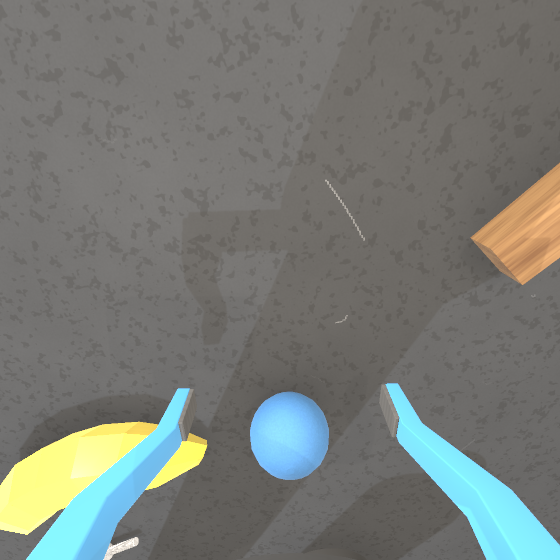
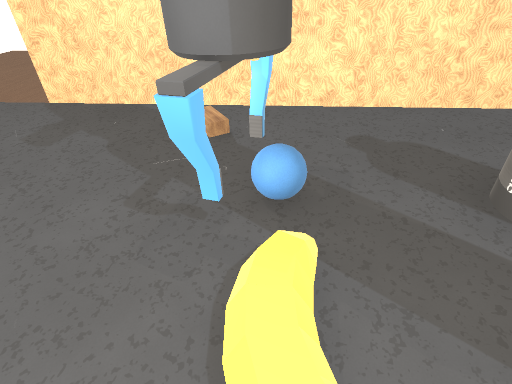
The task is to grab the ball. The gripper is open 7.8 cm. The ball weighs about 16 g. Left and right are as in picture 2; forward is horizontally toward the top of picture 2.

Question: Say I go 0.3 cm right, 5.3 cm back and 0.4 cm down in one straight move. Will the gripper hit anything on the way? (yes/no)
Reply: yes
